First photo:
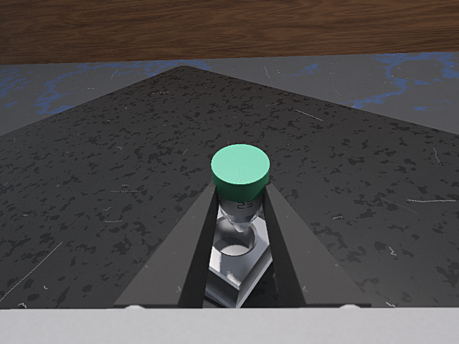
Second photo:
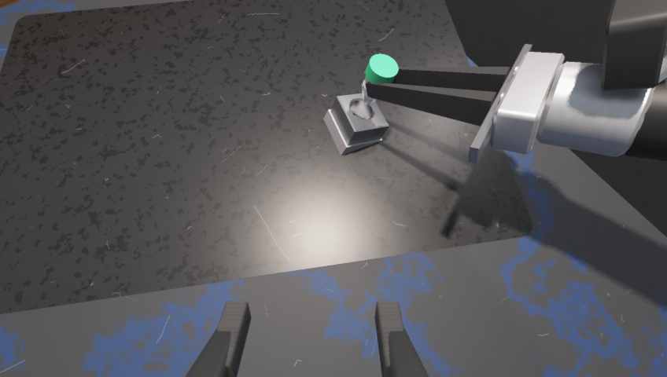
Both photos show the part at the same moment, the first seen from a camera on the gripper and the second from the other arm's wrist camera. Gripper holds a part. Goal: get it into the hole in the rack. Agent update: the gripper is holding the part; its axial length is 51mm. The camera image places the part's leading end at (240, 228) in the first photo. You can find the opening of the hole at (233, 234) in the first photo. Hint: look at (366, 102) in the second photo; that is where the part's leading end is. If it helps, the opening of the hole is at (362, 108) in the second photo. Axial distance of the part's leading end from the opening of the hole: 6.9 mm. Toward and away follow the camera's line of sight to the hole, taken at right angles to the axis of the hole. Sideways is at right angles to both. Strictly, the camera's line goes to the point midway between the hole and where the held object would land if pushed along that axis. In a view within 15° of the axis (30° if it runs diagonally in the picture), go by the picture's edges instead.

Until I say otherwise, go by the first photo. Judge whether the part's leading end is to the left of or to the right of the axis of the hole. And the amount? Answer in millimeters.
right, 3.6 mm
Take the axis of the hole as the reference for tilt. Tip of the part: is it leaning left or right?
Right.
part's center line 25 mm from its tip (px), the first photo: (240, 200)
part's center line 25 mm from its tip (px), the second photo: (374, 85)
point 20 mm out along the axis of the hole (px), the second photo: (369, 95)
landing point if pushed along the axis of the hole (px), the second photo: (363, 106)
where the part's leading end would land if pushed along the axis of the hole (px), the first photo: (239, 234)
